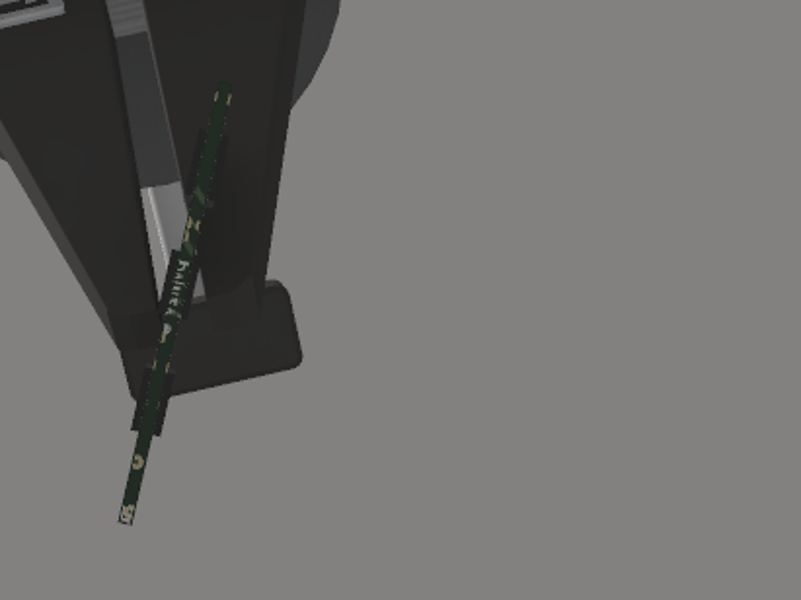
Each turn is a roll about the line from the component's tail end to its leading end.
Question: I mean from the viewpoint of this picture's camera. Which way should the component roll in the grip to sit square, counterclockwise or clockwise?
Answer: counterclockwise
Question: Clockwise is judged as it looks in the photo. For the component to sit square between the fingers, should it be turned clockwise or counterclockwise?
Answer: counterclockwise
